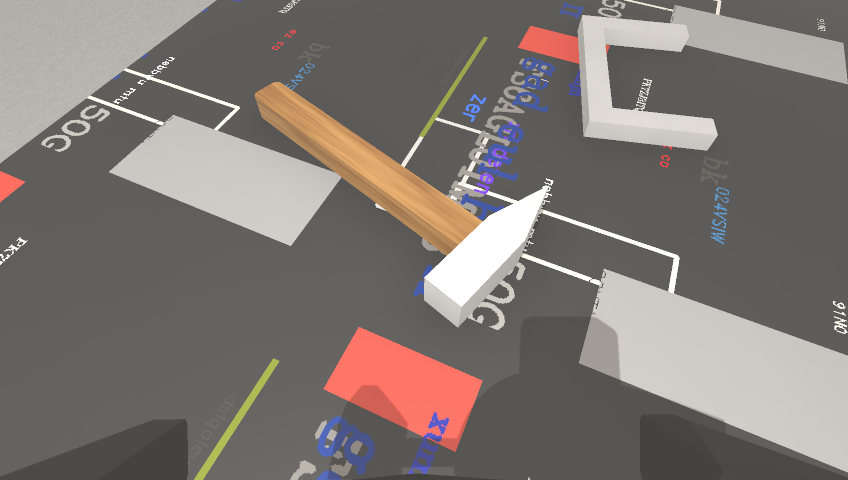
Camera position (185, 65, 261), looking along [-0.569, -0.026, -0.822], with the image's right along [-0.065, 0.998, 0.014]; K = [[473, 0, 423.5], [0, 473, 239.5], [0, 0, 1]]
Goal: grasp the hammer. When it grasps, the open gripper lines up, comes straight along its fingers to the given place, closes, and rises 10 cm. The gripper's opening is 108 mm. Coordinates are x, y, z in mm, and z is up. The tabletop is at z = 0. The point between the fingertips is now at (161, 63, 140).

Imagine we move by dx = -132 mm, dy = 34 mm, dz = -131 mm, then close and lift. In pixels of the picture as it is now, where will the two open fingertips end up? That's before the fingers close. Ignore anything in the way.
(399, 268) and (572, 267)

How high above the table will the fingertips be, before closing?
9 mm

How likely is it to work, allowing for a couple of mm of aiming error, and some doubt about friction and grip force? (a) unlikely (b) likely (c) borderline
b
